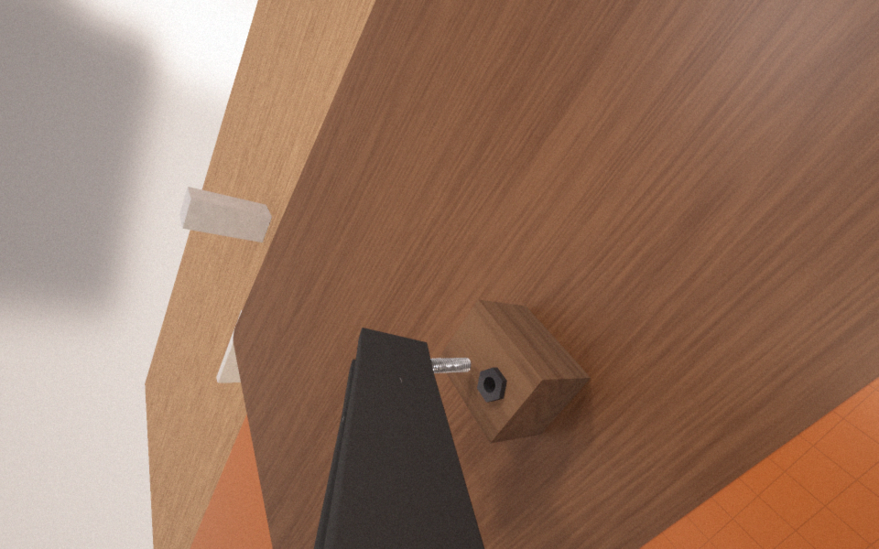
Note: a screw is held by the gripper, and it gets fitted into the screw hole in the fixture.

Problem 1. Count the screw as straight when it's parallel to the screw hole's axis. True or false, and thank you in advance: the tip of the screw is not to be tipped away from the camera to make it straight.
False
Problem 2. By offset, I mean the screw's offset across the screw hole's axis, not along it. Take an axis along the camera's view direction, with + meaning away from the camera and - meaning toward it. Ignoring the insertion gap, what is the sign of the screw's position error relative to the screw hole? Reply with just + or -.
+
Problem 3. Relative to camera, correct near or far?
Near
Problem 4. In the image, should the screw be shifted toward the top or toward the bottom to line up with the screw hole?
Toward the bottom
